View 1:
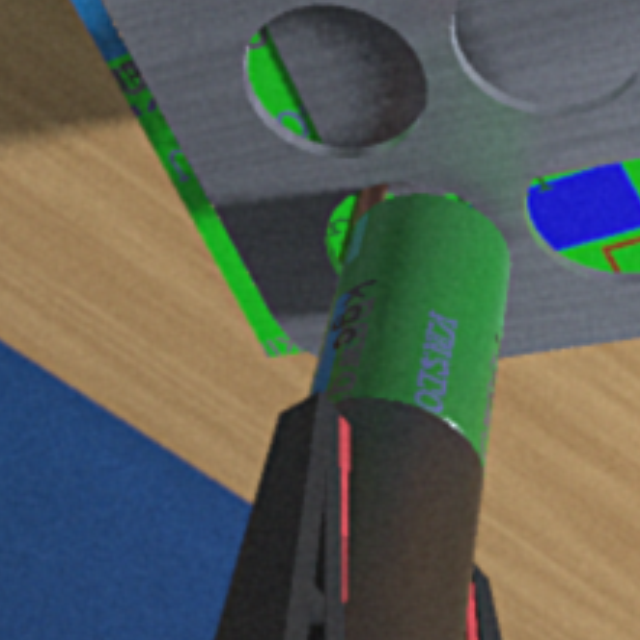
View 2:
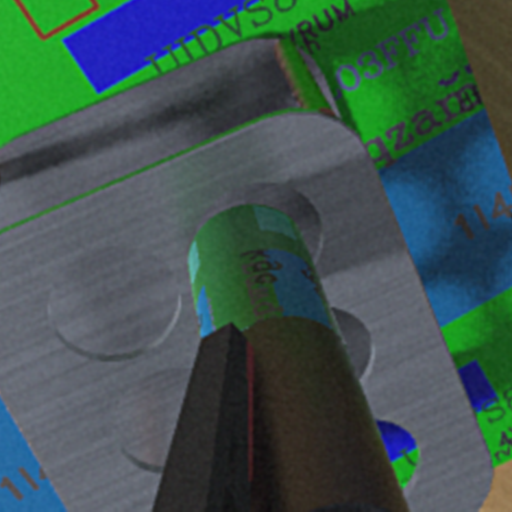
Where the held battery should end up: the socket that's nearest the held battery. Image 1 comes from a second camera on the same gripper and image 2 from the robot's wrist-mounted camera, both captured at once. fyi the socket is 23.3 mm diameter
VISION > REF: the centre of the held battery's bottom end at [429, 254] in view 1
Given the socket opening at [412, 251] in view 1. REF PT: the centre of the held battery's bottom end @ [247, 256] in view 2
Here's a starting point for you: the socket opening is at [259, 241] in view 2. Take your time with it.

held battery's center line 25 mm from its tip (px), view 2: [271, 342]
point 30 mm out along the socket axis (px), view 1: [374, 429]
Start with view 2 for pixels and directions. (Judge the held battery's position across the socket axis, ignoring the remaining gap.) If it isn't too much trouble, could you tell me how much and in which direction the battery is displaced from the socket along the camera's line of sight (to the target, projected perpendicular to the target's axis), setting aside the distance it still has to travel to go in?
0.9 mm away from the camera
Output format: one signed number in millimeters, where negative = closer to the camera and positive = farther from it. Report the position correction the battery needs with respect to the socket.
-0.9
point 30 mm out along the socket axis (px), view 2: [290, 343]
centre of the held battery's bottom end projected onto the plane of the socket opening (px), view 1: [431, 244]
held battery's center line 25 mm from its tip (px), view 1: [400, 402]
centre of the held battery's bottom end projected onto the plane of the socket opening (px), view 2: [245, 250]
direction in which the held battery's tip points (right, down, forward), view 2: [-0.15, -0.28, 0.95]
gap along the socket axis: 2.0 mm
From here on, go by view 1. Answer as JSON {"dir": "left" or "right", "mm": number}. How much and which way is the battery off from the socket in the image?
{"dir": "right", "mm": 2.2}
